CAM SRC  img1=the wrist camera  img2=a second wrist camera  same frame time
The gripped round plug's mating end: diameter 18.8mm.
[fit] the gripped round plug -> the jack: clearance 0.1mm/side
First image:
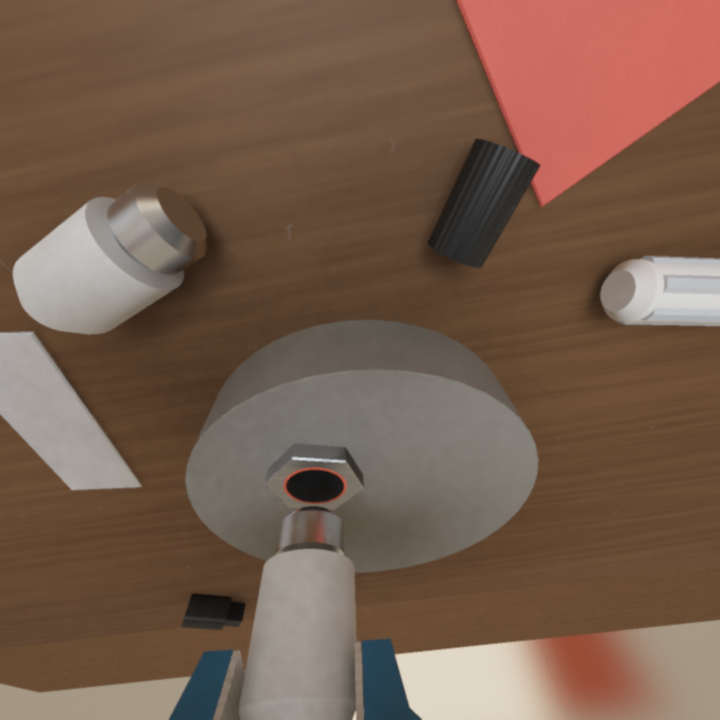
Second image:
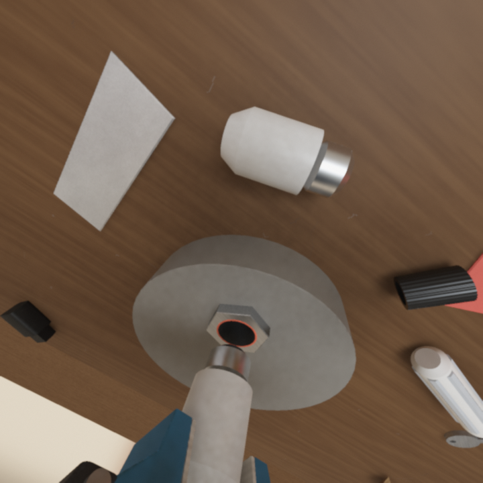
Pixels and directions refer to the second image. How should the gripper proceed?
It's lined up and straight, so guide it straight in.
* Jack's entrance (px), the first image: (315, 486)
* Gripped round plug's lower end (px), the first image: (313, 517)
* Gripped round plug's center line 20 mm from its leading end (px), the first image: (307, 596)
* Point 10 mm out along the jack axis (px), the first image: (313, 516)
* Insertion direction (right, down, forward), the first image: [-0.05, -0.59, 0.81]
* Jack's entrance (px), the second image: (236, 333)
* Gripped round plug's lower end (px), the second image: (231, 353)
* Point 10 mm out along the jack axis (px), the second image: (231, 352)
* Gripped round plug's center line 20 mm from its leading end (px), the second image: (218, 403)
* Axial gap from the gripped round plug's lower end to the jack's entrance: 10.2 mm
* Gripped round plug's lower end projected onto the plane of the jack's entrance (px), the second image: (236, 333)
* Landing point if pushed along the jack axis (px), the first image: (315, 486)
